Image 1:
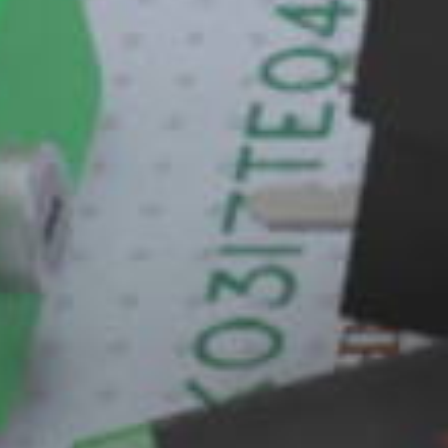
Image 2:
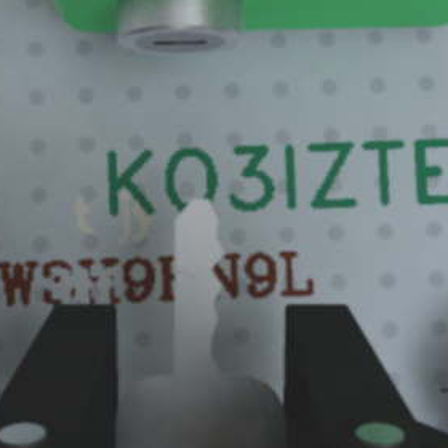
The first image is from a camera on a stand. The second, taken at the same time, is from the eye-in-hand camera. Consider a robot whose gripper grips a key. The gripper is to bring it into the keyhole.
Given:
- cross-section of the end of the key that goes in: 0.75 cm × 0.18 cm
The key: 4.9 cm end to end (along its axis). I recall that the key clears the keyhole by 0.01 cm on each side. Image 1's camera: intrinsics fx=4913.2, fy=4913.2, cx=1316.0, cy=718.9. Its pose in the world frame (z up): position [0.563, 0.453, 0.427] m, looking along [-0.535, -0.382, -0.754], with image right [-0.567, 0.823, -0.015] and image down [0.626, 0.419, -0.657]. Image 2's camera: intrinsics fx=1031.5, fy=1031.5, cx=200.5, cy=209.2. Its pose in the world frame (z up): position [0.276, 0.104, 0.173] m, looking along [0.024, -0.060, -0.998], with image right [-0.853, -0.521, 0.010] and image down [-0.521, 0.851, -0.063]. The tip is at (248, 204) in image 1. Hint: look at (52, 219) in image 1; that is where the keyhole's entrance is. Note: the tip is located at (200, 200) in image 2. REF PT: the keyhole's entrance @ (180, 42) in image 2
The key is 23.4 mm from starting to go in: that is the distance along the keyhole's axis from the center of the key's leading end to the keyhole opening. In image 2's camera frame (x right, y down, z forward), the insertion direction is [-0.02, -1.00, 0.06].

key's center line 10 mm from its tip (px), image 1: (329, 204)
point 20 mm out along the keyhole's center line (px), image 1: (216, 221)
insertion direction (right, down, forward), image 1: [-1.00, -0.02, 0.03]
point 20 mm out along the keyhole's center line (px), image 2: (182, 177)
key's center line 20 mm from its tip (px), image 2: (200, 337)
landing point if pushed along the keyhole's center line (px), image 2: (197, 41)
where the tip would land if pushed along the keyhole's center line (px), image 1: (56, 202)
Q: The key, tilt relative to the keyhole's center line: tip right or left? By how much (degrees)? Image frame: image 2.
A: 1° right
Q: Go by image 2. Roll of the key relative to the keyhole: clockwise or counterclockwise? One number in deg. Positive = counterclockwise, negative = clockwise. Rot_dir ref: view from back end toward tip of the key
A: 1
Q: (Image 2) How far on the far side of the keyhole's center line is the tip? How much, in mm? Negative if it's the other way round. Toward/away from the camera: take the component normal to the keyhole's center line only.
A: -0.3
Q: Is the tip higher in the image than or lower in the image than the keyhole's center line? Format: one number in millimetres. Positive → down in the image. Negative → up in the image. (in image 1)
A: -2.1
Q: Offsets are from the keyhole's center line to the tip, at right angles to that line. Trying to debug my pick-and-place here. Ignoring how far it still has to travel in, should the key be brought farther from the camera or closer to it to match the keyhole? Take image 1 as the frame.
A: Closer
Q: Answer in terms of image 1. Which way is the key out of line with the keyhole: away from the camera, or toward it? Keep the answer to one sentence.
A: It is out of line away from the camera.
